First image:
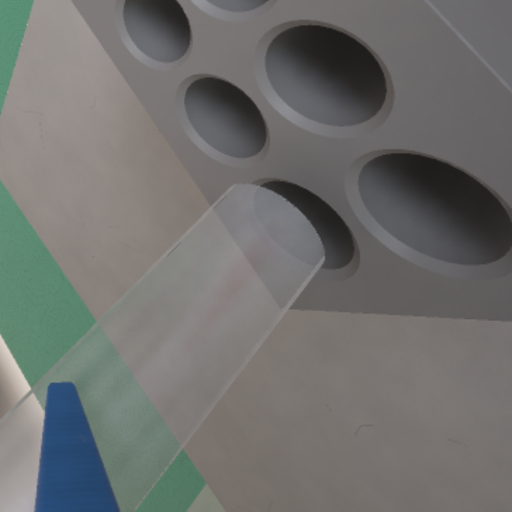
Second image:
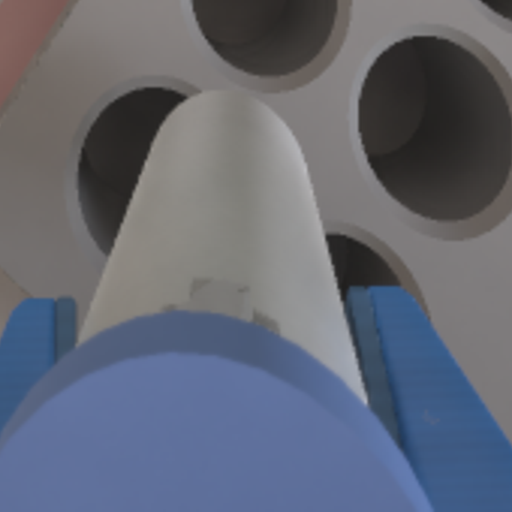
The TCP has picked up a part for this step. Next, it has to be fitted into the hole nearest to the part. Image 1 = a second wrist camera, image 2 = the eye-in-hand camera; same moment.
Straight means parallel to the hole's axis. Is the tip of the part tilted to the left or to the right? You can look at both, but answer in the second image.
The tip is tilted to the right.

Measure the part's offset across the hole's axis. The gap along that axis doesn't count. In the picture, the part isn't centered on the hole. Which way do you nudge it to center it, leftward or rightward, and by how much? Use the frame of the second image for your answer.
Leftward, 8.6 mm

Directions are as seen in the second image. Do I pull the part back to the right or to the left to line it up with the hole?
left

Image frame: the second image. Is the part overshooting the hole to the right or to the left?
right

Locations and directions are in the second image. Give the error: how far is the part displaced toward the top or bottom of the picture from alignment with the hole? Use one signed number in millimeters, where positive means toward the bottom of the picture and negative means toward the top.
-1.9 mm

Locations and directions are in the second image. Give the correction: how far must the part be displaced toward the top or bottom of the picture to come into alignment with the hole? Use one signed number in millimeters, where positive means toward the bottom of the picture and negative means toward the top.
+1.9 mm
